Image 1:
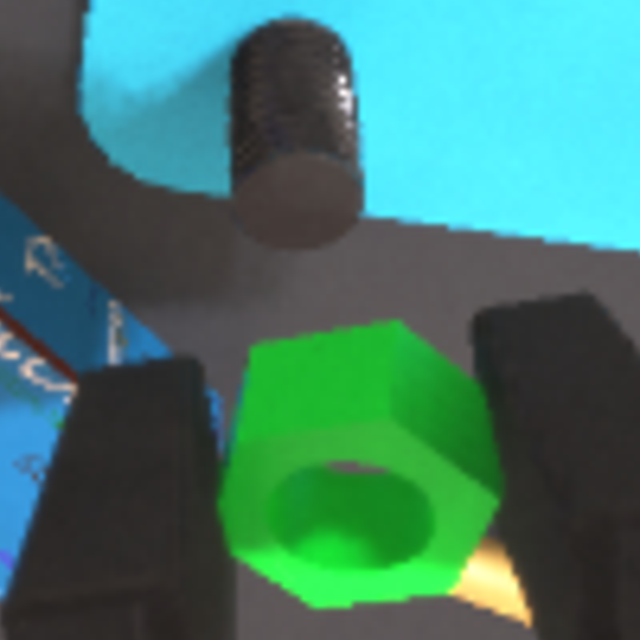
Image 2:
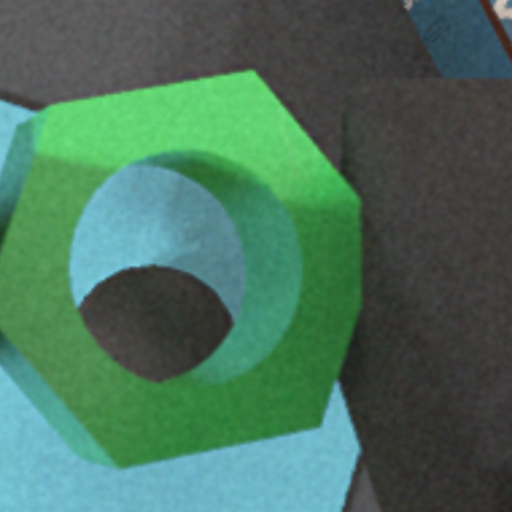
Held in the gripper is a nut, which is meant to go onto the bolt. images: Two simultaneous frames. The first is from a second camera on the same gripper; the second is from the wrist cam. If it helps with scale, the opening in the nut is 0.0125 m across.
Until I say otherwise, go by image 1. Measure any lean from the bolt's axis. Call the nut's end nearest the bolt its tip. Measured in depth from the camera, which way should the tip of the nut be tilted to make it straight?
Toward the camera
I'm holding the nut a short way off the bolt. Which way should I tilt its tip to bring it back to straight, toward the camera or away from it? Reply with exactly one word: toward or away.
toward
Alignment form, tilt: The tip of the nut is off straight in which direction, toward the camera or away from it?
The tip is off straight by 5.4° away from the camera.
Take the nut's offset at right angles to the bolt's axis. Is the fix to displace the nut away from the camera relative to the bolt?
No
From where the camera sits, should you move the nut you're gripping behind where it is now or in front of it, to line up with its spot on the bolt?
In front
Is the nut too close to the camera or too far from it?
Too far
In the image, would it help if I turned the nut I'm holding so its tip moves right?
No
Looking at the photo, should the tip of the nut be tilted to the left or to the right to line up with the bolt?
To the left.
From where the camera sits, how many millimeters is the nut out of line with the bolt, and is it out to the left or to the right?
3.8 mm, to the right
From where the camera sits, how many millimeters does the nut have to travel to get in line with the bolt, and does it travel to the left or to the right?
3.8 mm, to the left
